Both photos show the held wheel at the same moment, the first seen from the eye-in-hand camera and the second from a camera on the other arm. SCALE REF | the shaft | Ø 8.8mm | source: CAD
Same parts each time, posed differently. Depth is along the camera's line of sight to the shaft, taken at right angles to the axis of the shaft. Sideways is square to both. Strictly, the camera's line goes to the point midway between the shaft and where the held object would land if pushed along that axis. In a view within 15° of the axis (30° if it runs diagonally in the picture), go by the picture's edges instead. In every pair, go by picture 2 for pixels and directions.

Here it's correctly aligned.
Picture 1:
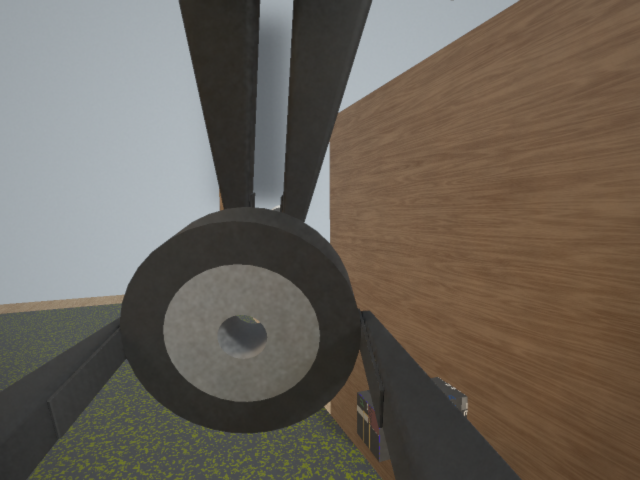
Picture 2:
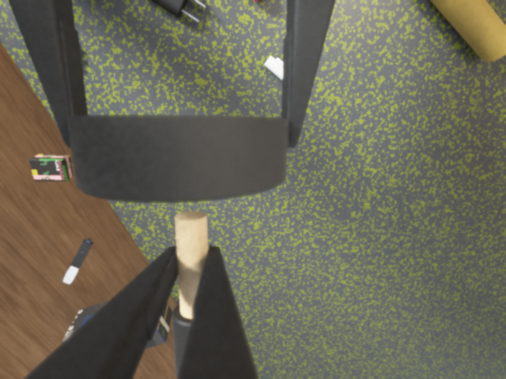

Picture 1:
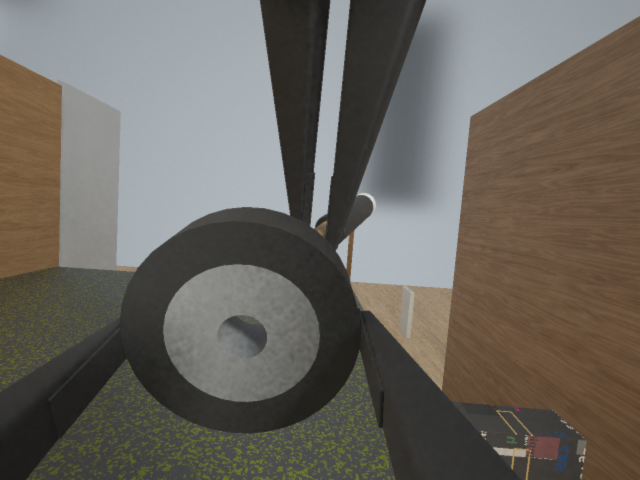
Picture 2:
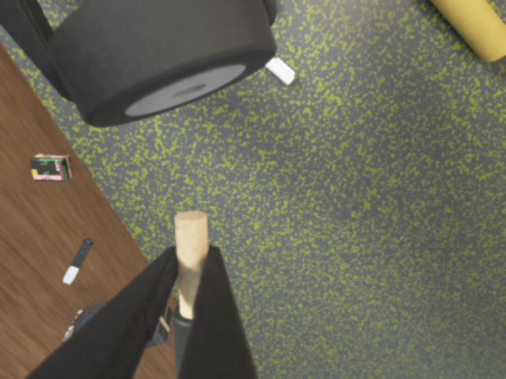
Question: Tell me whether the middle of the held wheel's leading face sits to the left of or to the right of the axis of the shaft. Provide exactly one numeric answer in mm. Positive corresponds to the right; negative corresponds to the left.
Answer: 1
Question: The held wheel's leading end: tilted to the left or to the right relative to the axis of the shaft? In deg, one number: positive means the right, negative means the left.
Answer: 21.5
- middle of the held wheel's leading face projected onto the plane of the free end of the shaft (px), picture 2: [192, 210]
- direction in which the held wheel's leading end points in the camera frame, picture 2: [0.37, 0.90, 0.24]

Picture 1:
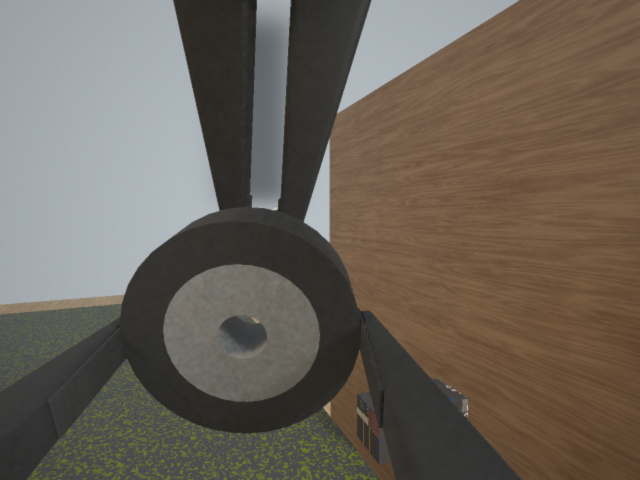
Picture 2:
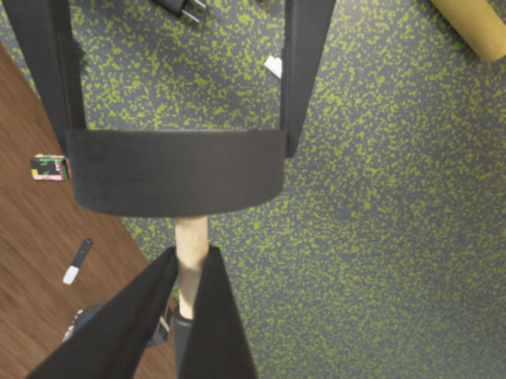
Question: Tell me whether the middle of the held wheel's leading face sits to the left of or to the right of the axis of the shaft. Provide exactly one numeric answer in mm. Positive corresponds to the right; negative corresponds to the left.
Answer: -1
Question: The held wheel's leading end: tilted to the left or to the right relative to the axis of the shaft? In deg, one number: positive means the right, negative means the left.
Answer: 0.0
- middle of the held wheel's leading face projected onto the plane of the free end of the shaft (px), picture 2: [188, 215]
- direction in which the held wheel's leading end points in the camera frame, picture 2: [0.00, 0.98, 0.22]

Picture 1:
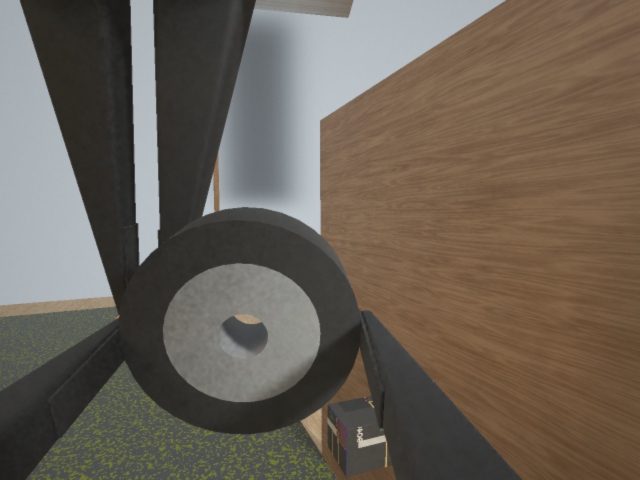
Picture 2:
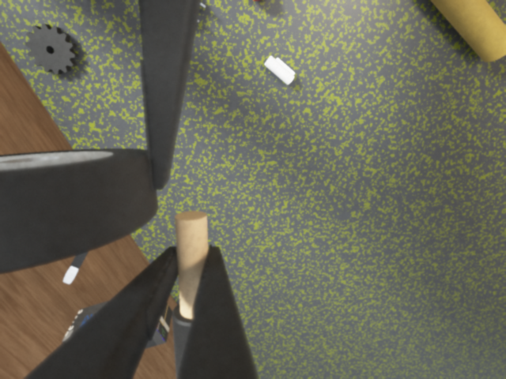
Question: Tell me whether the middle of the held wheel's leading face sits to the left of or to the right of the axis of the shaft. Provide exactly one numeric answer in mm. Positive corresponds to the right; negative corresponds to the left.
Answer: -35
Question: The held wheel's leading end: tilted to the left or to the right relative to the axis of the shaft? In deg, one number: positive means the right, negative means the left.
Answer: 2.3
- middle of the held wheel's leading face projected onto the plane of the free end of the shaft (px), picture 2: [45, 228]
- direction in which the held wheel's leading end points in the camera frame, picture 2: [0.03, 0.97, 0.23]
